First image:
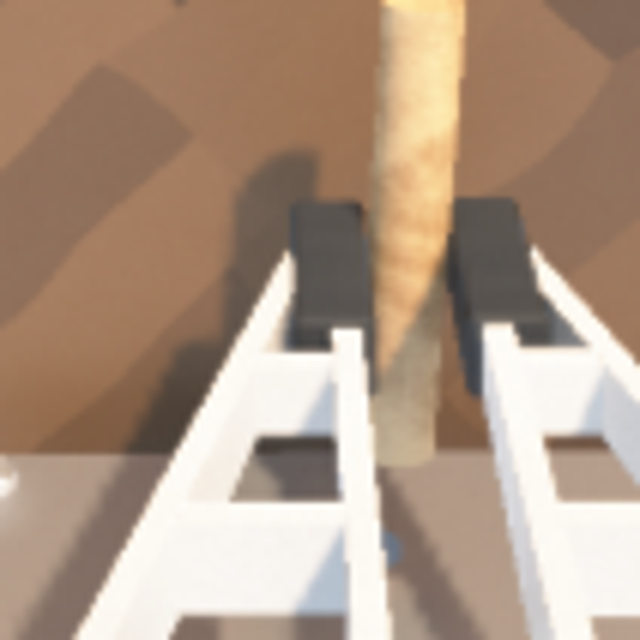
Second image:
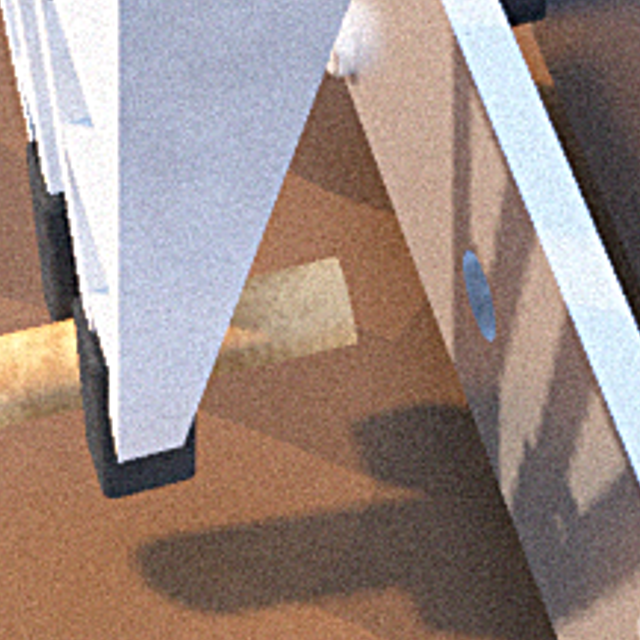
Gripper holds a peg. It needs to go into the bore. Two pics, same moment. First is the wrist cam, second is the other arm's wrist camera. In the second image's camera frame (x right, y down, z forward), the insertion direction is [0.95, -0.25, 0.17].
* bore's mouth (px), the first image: (362, 548)
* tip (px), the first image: (393, 449)
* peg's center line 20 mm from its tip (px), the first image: (407, 249)
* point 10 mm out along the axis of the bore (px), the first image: (361, 457)
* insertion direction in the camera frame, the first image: [0.05, 0.95, 0.32]
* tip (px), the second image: (346, 300)
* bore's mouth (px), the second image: (479, 295)
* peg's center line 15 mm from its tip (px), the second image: (166, 342)
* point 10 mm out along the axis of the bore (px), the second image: (362, 325)
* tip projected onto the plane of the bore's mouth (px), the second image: (465, 269)
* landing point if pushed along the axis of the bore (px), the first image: (394, 542)
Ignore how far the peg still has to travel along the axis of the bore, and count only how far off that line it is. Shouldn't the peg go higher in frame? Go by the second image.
No
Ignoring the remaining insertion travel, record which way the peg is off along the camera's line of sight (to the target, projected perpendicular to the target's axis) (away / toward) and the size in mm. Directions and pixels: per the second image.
Away, 2.2 mm
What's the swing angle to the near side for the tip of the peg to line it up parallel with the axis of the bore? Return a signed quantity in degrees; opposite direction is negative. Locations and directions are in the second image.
-7
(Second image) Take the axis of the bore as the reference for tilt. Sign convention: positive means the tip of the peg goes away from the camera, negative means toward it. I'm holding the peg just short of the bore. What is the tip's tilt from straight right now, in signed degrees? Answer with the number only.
-7
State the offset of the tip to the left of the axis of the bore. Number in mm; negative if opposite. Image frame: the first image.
-3.0
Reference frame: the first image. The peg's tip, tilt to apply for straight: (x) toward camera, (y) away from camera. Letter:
y
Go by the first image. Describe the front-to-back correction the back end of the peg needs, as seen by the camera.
Leaning toward the camera
